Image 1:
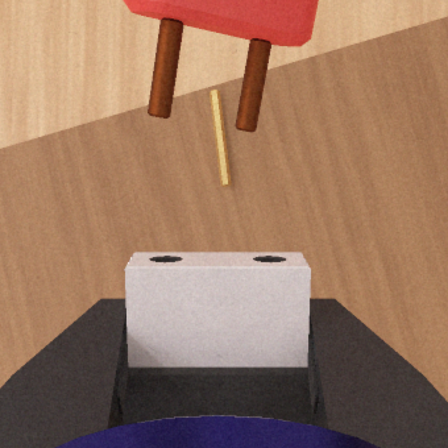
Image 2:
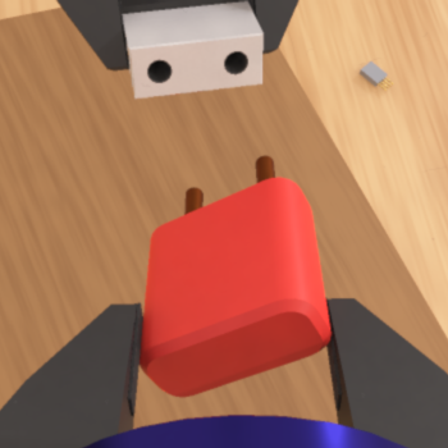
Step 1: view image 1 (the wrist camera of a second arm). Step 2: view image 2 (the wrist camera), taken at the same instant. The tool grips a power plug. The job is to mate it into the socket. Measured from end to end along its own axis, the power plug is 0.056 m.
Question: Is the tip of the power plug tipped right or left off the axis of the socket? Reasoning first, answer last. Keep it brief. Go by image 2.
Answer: Tip at (228, 178)
50 mm back along its center line: (232, 332)
If it were straight, that would be at (276, 330)
The difference has a component of 42.4 px left
At about 5.21 px/mm, that's 42.4 / 5.21 = 8.1 mm
Its back end leans asin(8.1 / 50) = 9° that way, so its tip points right
Answer: right
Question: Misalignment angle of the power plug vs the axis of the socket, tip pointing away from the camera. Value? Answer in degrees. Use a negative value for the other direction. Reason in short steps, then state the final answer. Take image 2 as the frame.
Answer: If it were straight, the power plug would be seen about 37° from end-on
It's seen about 35° from end-on
Its back end leans 37 - 35 = 2° closer to the camera, so its tip points farther from the camera
Answer: +2
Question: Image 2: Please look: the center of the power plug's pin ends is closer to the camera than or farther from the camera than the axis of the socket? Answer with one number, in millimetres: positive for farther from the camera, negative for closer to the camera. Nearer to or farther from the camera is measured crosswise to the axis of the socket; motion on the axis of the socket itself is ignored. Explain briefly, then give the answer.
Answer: Image 2: tip at (228, 178), socket at (198, 67)
Image 1: tip at (203, 124), socket at (217, 259)
Let g be the gap along the axis, d the offset away from image 2's camera, and s the offset to the right in image 2
s ≈ -1.1 mm
In image 2 it looks 26.1 mm out along the axis: 0.48 g + 0.88 d + 0.01 s = 26.1
In image 1 it looks 26.4 mm out along the axis: 0.98 g + 0.19 d - 0.05 s = 26.4
Solving: g = 23.6 mm, d = 16.8 mm
Answer: +16.8
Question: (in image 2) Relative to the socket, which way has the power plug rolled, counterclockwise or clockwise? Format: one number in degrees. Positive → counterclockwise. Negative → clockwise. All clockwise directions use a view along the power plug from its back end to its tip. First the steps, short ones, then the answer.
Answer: Across its tip, its midline runs from (187, 196) to (272, 158)
Matched to the socket, that would run from (180, 179) to (277, 176)
So it's rolled about 26° counterclockwise
Answer: +26
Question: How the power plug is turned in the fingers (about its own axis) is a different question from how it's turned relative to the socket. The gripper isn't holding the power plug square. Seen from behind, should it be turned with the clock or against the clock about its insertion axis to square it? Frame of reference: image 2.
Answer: It should be turned with the clock.
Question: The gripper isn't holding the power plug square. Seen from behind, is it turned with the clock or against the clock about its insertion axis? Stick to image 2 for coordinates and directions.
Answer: It's turned against the clock.
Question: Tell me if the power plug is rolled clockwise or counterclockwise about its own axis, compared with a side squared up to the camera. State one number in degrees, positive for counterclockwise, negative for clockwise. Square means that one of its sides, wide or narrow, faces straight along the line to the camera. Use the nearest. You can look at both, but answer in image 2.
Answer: +26
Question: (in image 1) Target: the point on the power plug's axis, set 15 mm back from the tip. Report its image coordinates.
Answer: (216, 43)
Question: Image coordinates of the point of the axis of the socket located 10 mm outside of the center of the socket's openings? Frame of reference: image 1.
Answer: (217, 204)
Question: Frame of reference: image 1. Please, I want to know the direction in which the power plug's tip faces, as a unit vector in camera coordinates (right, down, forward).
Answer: [-0.17, 0.94, 0.29]
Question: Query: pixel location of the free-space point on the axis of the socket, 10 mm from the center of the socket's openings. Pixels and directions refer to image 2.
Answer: (204, 87)
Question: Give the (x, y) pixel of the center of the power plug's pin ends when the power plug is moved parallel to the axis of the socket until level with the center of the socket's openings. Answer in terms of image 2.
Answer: (212, 125)
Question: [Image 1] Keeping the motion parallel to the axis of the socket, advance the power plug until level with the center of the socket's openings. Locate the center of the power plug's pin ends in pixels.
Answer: (203, 242)
